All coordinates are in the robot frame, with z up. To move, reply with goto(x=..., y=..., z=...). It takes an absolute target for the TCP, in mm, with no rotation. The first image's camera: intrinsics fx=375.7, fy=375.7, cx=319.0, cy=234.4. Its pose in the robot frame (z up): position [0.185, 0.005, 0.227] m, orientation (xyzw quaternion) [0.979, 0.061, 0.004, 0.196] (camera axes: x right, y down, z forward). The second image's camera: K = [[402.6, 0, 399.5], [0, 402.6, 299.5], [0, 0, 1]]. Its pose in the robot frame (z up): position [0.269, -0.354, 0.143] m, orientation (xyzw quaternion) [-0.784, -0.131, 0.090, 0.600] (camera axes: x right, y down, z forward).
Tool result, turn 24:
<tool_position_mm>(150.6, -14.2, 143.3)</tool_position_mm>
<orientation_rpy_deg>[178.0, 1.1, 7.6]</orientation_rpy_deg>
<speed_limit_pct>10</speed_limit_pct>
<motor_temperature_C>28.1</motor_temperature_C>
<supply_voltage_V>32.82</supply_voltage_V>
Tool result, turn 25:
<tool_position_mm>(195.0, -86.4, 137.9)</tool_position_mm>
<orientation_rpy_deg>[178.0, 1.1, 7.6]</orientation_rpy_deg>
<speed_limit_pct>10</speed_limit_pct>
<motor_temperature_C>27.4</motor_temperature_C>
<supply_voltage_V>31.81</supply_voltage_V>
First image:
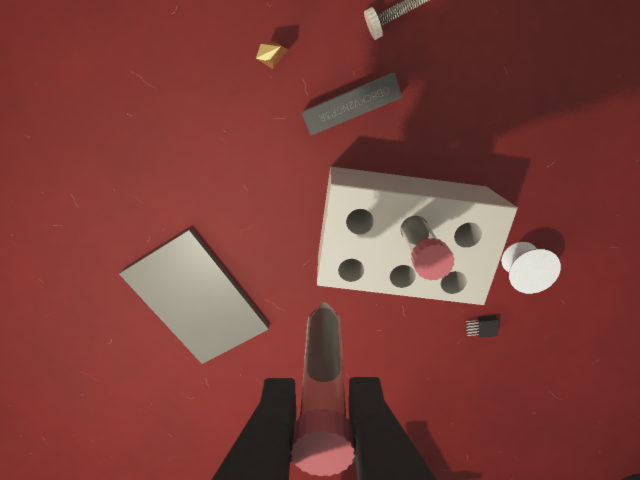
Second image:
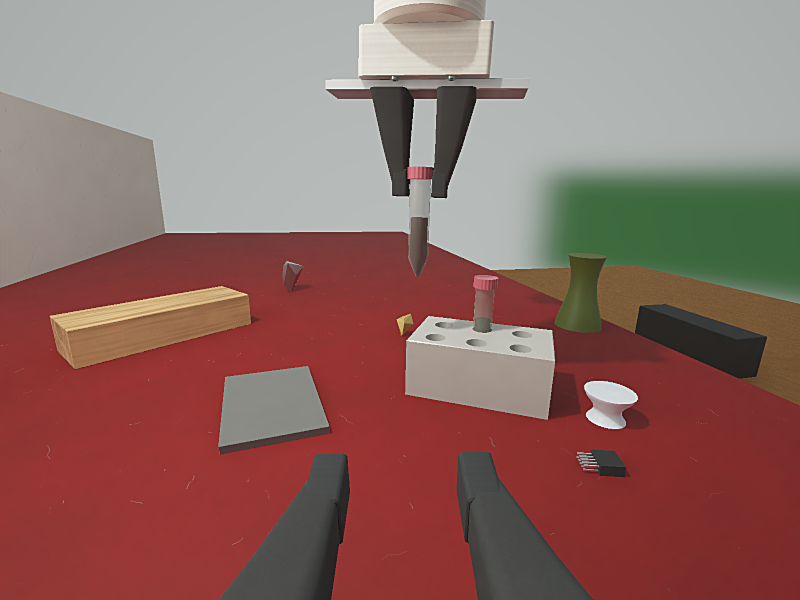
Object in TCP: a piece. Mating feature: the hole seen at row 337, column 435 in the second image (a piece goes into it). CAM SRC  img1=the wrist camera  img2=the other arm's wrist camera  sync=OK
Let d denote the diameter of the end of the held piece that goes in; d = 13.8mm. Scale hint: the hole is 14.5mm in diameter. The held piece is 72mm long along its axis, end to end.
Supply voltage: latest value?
31.81 V
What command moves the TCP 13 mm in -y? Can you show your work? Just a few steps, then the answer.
Now at (195.0, -86.4, 137.9)
Move by (0.0, -13.0, 0.0)
x: 195.0 + 0.0 = 195.0
y: -86.4 - 13.0 = -99.4
z: 137.9 + 0.0 = 137.9
Answer: goto(x=195.0, y=-99.4, z=137.9)
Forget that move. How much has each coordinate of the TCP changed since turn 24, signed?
(44.4, -72.2, -5.4)
